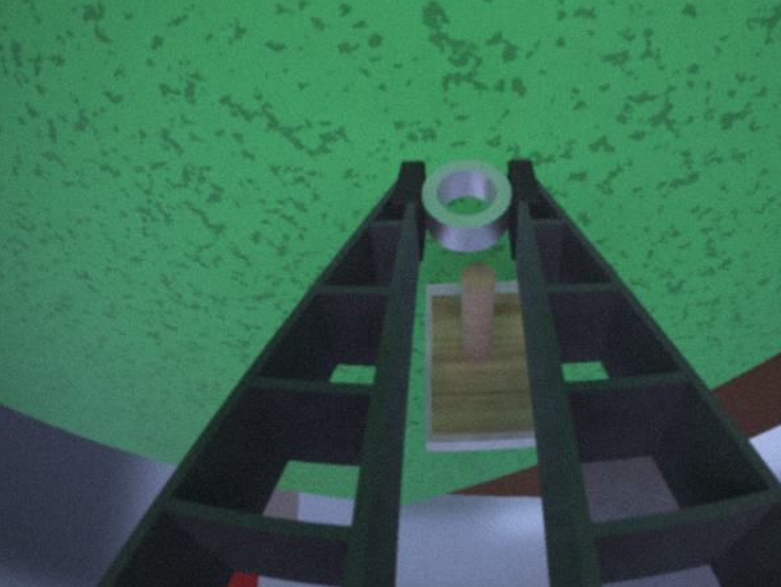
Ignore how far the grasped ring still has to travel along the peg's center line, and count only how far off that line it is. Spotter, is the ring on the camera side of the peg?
No
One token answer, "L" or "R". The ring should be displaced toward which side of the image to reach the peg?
R
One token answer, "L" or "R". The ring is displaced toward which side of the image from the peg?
L
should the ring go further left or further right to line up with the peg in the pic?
further right
